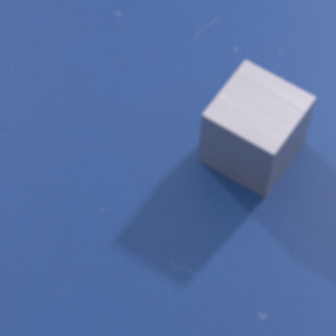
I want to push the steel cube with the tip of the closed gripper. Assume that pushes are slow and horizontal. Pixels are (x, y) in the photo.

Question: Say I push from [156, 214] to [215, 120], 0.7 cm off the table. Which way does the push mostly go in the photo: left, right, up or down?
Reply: up

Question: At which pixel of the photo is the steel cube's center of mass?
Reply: [255, 129]

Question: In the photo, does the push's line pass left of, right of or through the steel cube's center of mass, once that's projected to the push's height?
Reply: Left of it

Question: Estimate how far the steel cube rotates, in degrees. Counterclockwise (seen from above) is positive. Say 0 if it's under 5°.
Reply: -36
